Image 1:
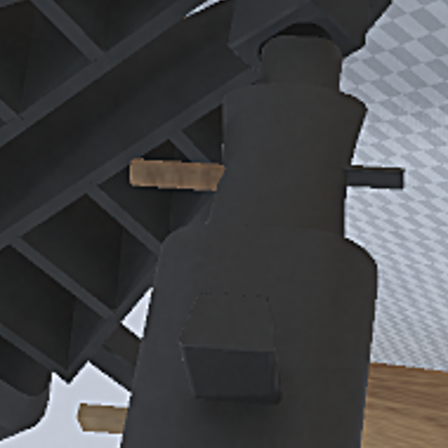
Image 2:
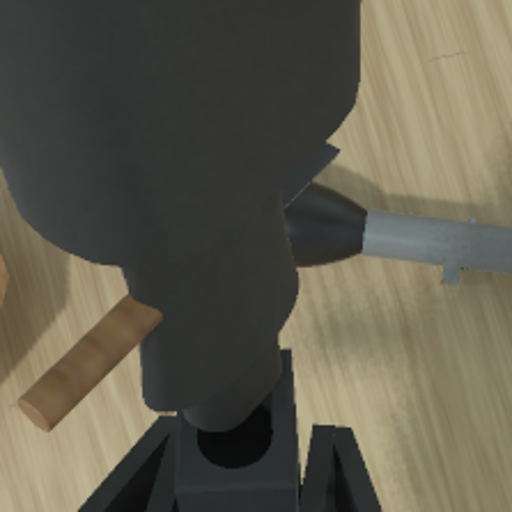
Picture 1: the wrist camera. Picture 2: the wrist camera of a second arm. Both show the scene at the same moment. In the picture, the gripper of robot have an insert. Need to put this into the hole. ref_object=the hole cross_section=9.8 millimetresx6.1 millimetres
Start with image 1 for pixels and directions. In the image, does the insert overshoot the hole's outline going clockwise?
Yes.
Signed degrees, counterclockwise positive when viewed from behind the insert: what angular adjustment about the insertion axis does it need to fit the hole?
+39.2
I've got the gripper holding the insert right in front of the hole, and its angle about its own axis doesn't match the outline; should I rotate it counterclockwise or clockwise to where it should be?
Rotate it 39.2° counterclockwise.
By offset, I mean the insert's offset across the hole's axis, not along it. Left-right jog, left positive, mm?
1.0 mm
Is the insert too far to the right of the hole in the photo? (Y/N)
Y
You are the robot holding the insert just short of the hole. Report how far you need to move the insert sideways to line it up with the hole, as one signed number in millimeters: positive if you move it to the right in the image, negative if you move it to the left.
-1.0 mm
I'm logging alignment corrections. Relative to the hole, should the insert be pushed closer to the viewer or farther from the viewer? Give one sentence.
It should be pushed farther from the viewer.
